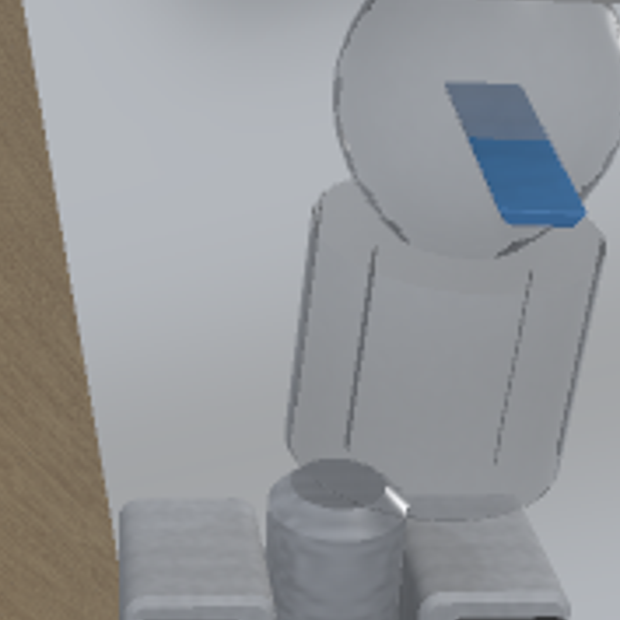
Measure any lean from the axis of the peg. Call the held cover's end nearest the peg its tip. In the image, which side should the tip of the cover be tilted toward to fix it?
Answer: Right
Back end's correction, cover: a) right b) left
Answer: b
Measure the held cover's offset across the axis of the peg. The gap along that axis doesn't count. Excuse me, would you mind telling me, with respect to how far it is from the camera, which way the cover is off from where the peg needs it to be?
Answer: Too far from the camera
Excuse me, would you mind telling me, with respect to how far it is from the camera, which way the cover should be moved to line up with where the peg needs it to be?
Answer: Nearer the camera
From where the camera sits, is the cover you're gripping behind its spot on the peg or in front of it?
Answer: Behind
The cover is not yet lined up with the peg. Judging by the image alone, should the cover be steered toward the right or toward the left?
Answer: Toward the left
